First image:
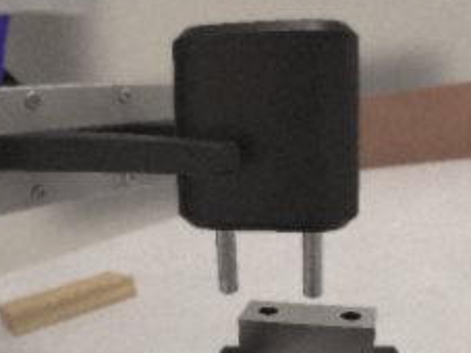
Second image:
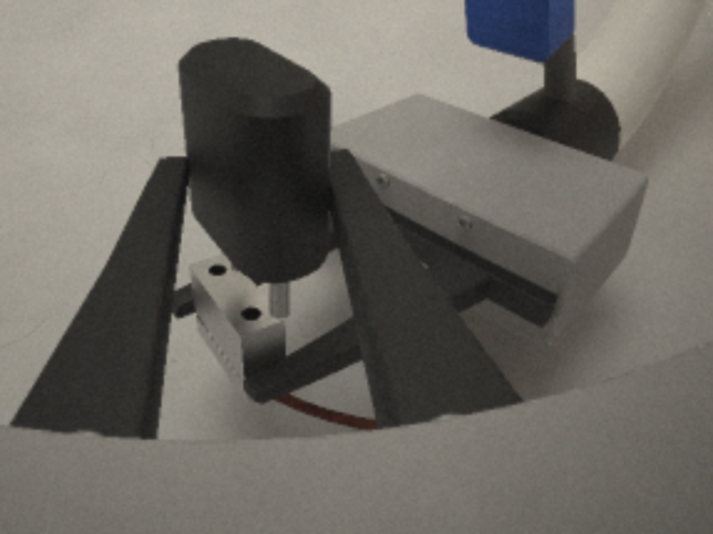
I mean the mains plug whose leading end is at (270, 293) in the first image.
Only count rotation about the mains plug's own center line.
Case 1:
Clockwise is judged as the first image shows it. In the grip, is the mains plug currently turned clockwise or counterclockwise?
counterclockwise
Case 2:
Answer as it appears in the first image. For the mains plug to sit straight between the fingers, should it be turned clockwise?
yes
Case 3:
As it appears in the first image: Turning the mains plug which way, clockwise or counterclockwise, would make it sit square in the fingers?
clockwise
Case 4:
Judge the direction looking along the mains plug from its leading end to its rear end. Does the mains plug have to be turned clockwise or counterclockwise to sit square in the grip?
counterclockwise
